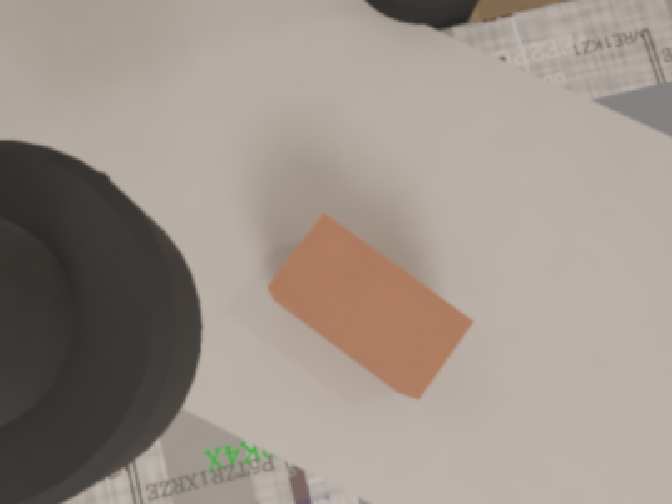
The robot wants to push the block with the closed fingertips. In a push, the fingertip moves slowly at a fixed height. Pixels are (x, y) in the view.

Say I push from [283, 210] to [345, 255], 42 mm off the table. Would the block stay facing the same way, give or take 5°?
No.
